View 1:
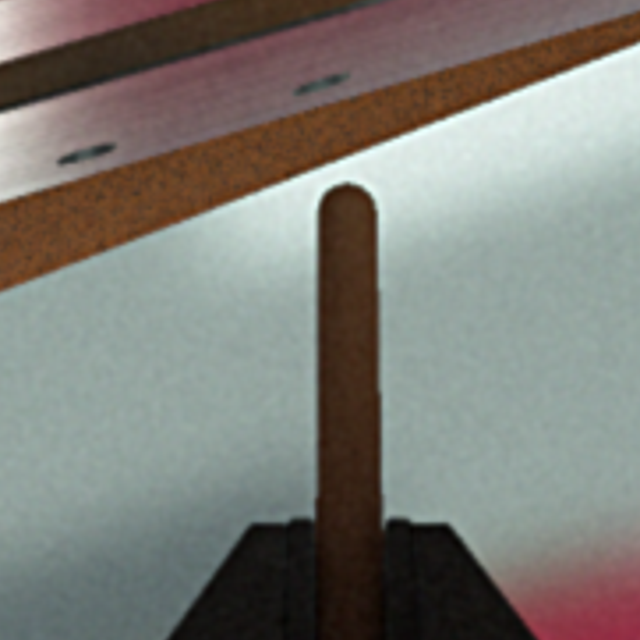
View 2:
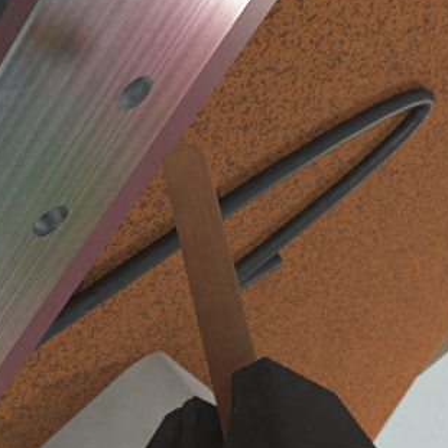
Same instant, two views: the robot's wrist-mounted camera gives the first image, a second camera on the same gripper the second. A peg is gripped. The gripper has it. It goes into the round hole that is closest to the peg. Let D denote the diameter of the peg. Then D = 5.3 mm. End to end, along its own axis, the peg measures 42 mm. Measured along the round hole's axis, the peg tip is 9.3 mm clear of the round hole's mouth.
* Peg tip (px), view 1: [347, 186]
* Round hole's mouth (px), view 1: [321, 84]
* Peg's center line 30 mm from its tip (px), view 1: [349, 522]
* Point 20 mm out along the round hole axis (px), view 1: [389, 300]
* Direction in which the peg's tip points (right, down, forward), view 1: [0.00, -0.90, 0.45]
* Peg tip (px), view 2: [180, 146]
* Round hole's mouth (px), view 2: [135, 93]
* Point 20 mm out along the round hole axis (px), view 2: [241, 204]
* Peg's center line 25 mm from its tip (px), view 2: [226, 337]
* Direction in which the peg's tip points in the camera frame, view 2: [-0.22, -0.83, 0.52]
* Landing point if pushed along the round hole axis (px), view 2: [133, 96]
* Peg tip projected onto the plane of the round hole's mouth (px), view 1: [315, 86]
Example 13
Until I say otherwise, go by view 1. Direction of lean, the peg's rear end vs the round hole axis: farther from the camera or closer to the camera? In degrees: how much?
Closer, 23 degrees
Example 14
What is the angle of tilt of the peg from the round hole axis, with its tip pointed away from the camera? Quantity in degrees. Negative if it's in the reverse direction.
23
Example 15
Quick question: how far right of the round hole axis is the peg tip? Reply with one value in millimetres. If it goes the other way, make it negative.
-0.5
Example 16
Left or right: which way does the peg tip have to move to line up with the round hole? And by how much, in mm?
Right, 0.5 mm
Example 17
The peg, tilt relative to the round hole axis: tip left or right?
Right
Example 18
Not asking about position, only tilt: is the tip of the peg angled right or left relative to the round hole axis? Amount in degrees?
Right, 15 degrees
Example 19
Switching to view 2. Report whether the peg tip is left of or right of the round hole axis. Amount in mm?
Left, 0.5 mm
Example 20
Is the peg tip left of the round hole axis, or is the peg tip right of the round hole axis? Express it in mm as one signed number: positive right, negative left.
-0.5
